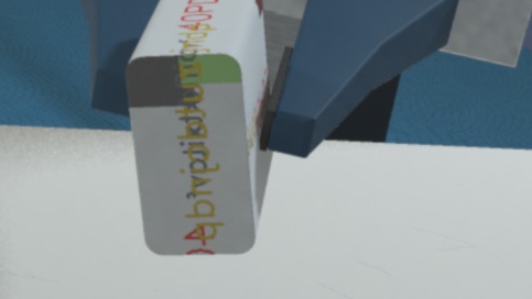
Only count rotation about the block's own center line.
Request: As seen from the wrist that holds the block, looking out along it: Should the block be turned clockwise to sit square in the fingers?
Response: no
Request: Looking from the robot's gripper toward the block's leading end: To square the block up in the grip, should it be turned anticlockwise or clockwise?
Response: anticlockwise
